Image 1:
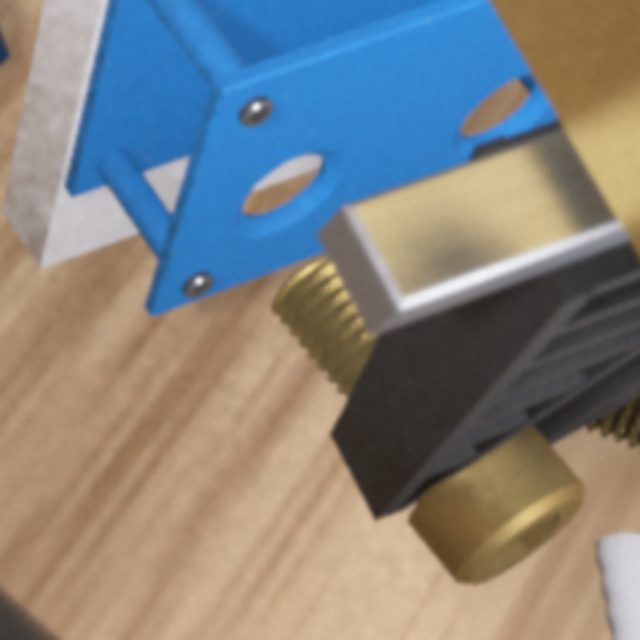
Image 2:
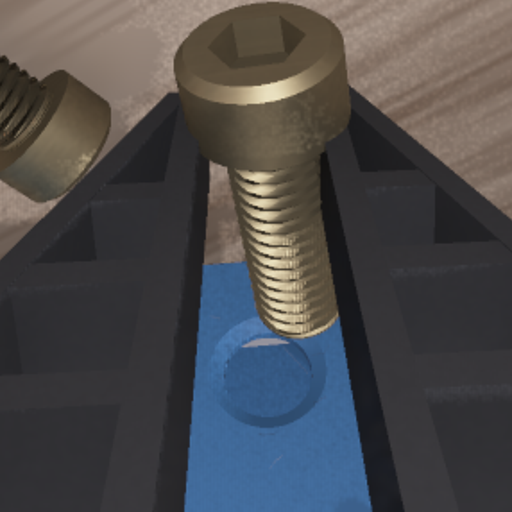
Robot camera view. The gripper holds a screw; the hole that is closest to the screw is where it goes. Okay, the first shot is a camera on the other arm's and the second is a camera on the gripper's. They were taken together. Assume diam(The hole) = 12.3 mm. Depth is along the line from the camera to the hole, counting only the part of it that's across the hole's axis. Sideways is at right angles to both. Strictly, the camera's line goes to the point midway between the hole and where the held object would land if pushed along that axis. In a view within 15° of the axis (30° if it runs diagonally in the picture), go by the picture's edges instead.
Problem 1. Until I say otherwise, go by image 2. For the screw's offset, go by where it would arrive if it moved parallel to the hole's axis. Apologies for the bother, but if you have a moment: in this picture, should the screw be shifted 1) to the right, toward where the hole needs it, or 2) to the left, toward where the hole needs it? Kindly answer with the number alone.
2
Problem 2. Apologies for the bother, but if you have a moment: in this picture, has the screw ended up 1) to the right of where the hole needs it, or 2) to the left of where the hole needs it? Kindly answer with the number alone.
1
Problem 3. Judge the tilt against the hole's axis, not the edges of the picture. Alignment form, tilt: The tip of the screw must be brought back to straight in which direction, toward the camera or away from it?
The tip must be brought back 1.7° away from the camera.
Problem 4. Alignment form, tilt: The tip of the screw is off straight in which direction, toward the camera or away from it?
The tip is off straight by 1.7° toward the camera.
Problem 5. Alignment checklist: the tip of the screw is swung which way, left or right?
right
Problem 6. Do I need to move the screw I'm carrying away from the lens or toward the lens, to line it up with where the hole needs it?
I need to move it toward the lens.
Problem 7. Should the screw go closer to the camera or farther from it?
Closer
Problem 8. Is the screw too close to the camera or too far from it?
Too far
